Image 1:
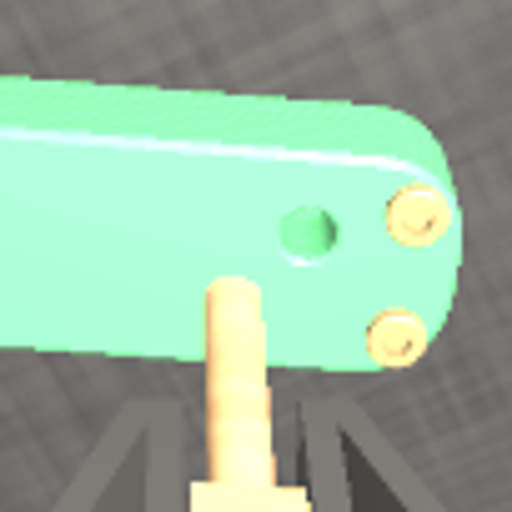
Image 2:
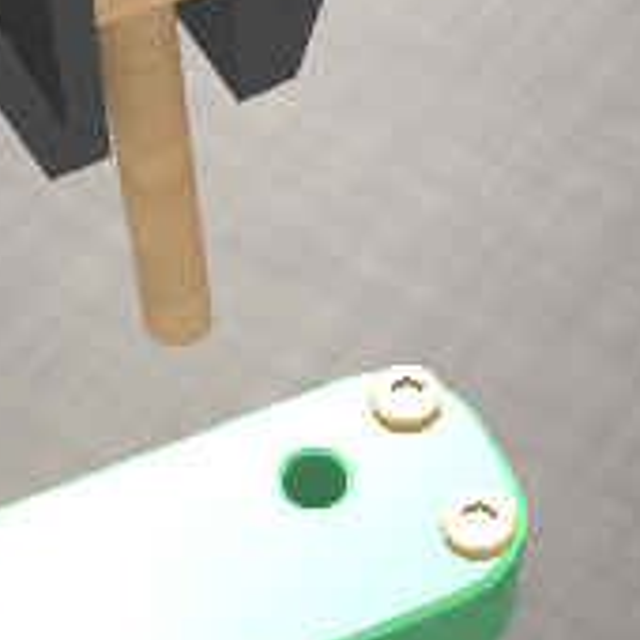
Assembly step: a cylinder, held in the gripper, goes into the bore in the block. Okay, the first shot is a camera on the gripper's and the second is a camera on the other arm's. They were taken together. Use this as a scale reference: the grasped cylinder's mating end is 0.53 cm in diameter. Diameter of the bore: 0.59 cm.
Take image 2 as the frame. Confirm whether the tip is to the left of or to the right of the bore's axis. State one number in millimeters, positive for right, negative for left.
-9.9
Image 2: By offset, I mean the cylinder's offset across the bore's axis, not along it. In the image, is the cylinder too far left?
Yes
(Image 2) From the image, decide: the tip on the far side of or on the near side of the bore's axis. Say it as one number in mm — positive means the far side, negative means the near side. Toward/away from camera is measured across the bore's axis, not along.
1.3
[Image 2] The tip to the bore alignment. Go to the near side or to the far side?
Near side
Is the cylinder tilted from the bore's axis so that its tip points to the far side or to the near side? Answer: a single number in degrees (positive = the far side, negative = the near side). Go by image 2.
0.0
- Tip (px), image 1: (231, 302)
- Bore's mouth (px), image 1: (308, 237)
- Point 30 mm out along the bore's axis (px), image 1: (327, 393)
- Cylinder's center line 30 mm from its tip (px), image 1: (241, 489)
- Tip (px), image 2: (178, 319)
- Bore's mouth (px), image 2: (314, 478)
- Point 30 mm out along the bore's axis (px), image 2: (302, 255)
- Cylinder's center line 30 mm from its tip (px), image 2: (136, 31)
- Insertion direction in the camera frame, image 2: [0.00, 0.47, 0.88]
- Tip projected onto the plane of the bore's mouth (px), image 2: (201, 477)
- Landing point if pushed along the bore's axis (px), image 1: (226, 192)
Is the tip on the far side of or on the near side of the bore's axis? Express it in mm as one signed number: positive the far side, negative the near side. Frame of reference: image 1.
-5.9
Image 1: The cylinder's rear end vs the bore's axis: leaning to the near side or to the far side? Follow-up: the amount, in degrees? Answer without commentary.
0.0°
